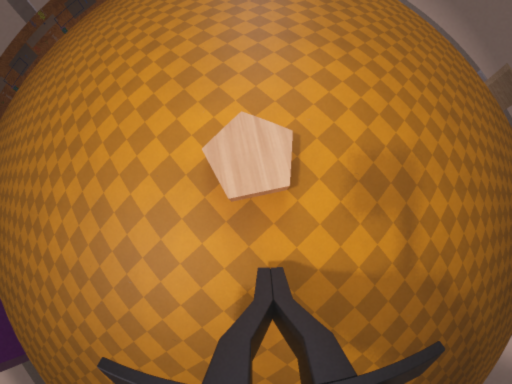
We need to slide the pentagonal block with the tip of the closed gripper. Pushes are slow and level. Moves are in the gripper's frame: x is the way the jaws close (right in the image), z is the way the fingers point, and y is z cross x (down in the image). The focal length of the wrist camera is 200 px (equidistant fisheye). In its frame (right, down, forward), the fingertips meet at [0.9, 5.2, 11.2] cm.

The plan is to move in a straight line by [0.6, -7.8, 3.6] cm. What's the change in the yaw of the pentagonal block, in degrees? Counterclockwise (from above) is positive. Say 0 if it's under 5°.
42

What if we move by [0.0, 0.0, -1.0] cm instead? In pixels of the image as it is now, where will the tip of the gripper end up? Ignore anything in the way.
[271, 289]
